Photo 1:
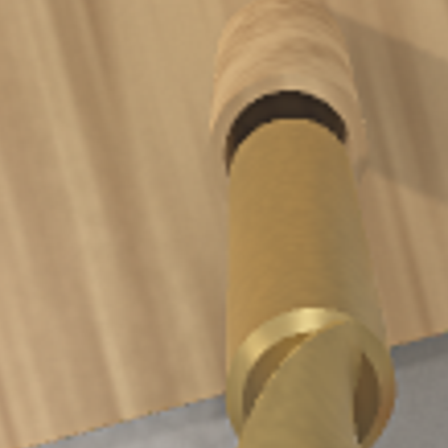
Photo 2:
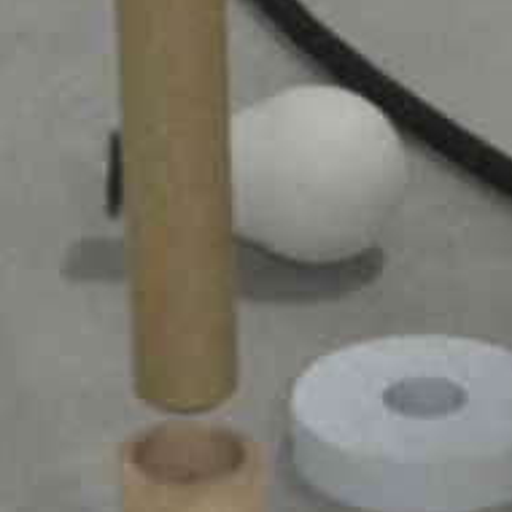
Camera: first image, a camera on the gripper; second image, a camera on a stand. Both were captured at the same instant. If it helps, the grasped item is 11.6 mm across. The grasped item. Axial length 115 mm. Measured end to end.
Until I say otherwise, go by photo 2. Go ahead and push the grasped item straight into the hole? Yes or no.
Yes. It's lined up and straight, so slide it straight in.
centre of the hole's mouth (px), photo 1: (288, 152)
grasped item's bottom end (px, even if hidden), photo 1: (290, 175)
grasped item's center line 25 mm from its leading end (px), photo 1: (299, 264)
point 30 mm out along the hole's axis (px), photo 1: (294, 253)
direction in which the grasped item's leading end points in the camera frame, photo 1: [-0.11, -0.08, 0.99]
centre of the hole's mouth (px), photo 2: (188, 455)
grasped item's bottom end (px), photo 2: (185, 393)
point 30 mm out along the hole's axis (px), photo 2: (180, 210)
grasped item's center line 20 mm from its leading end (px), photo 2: (179, 229)
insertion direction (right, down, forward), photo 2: [-0.03, 0.86, 0.52]
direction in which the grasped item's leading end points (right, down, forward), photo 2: [-0.03, 0.86, 0.51]
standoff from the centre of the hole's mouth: 7.7 mm
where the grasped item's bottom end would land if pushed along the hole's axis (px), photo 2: (187, 454)
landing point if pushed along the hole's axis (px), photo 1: (289, 152)

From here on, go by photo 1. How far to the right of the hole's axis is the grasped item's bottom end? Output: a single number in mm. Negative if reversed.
0.1
